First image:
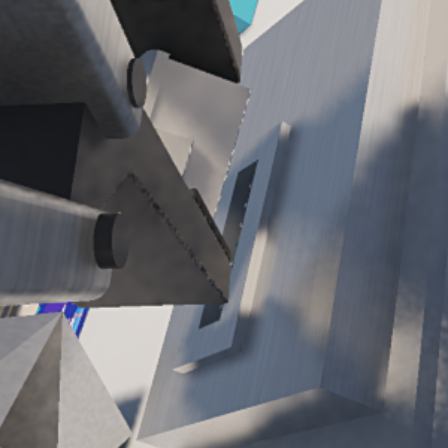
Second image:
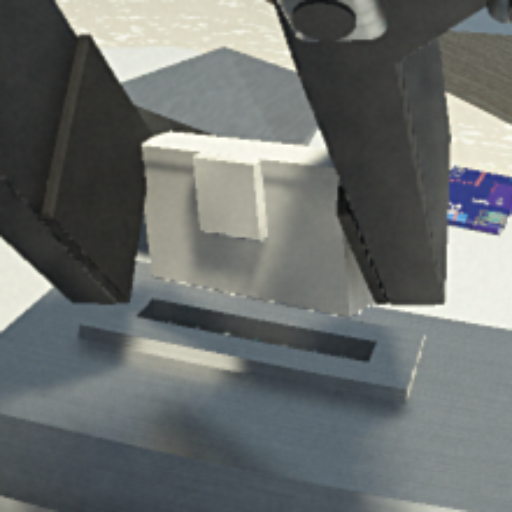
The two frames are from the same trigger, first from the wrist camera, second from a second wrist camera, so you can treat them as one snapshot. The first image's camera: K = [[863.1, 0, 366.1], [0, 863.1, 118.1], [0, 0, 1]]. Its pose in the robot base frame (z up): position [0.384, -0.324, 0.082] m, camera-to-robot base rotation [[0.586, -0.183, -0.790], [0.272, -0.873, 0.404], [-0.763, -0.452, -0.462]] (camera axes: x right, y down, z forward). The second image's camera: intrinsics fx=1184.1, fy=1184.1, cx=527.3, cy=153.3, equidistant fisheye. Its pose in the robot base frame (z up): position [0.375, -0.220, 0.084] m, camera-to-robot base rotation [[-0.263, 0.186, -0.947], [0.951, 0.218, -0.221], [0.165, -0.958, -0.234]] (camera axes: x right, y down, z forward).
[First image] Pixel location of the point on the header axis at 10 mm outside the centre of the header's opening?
(183, 219)
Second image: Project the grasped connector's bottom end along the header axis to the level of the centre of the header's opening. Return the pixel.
(253, 370)
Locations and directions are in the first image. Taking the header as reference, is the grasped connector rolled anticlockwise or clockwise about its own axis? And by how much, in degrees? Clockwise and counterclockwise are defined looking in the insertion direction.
26° clockwise
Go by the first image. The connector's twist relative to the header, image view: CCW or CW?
CW
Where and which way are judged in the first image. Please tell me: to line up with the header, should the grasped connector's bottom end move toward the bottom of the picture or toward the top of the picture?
Down
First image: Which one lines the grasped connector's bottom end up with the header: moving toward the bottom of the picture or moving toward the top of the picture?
Down
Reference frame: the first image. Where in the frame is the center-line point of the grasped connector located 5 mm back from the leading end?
(191, 171)
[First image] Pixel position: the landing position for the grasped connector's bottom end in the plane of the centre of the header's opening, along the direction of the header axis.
(270, 205)
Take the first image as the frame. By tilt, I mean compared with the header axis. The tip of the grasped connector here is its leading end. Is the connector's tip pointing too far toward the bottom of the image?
No
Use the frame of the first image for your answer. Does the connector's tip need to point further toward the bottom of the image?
Yes
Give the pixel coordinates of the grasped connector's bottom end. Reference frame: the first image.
(216, 179)
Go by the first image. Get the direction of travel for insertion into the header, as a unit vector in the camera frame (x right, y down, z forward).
[0.76, 0.45, 0.46]
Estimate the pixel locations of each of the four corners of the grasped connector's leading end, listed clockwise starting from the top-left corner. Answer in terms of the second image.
(152, 278), (187, 263), (382, 300), (349, 319)
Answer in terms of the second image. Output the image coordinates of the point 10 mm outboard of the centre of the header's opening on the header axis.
(263, 262)
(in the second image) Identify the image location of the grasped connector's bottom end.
(261, 289)
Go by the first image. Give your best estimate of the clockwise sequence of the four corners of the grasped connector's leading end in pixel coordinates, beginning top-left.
(234, 89), (252, 89), (198, 275), (181, 268)
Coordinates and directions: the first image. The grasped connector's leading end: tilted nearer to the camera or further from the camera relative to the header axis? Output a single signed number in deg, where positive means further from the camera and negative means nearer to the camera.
6
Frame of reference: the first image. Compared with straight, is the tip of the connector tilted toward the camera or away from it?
The tip is tilted 6° away from the camera.
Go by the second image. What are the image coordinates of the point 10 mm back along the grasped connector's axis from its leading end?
(254, 212)
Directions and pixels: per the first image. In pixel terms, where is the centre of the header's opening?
(229, 240)
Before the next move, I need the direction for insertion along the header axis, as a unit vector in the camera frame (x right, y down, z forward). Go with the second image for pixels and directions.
[-0.17, 0.96, 0.23]
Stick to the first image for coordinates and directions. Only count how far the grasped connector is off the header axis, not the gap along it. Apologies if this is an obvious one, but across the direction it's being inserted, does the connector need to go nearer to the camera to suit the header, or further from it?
further
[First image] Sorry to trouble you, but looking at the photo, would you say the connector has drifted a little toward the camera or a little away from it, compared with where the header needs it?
toward
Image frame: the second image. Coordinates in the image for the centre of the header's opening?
(256, 329)
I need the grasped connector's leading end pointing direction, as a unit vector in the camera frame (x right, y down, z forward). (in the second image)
[0.03, 0.97, 0.24]
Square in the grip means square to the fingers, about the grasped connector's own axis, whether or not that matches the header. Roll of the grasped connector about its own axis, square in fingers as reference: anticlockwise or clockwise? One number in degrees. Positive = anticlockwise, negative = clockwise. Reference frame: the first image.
-26
